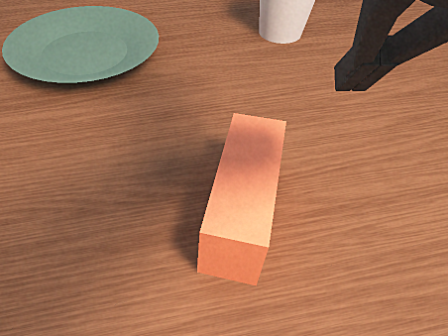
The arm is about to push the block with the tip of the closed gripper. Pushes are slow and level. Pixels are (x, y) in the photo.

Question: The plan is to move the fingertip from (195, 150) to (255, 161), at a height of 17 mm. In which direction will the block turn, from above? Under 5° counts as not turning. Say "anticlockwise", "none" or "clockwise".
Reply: clockwise
